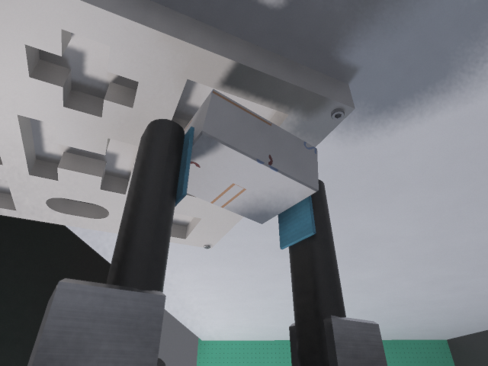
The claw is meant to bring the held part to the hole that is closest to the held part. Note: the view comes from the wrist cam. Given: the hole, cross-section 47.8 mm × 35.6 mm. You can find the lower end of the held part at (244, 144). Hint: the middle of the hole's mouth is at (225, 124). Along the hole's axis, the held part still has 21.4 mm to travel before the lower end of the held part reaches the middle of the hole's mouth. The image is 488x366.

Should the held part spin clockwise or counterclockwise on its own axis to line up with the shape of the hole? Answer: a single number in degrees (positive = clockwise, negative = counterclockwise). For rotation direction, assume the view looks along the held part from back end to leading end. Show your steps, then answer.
Across its leading end, its midline runs from (193, 118) to (288, 167)
Matched to the hole, that would run from (190, 123) to (292, 164)
So it's rolled about 8° clockwise
Answer: -8

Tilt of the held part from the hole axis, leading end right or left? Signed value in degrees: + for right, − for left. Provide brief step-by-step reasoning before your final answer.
Leading end at (244, 144)
20 mm back along its center line: (237, 184)
If it were straight, that would be at (243, 186)
The difference has a component of 6.0 px left
At about 2.68 px/mm, that's 6.0 / 2.68 = 2.2 mm
Its back end leans asin(2.2 / 20) = 6° that way, so its leading end points right
Answer: 6

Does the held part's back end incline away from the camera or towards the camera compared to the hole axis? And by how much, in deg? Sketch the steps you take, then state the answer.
Leading end at (244, 144)
20 mm back along its center line: (237, 184)
If it were straight, that would be at (243, 186)
The difference has a component of 1.3 px towards the camera
At about 1.43 px/mm, that's 1.3 / 1.43 = 0.9 mm
Its back end leans asin(0.9 / 20) = 3° that way, so its leading end points away from the camera
Answer: Towards, 3 degrees

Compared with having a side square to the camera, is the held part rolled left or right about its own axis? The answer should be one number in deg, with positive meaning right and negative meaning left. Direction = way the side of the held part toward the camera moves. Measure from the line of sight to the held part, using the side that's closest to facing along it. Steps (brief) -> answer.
Across its leading end, its midline runs from (193, 118) to (288, 167)
Square to the camera, that would run from (188, 136) to (299, 153)
So it's rolled about 27° right
Answer: 27

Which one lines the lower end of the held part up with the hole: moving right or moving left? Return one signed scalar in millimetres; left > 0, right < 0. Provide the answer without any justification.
8.3

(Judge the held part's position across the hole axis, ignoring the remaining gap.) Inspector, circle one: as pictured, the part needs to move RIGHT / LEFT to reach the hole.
Left

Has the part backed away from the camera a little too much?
No

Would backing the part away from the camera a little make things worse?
No
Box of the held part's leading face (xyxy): [176, 89, 315, 184]
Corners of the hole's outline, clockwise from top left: (187, 79), (288, 114), (254, 157), (166, 132)
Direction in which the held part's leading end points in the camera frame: [0.11, -0.80, 0.59]
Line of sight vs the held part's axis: 48 degrees
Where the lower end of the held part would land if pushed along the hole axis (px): (244, 107)
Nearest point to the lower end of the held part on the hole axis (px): (224, 160)
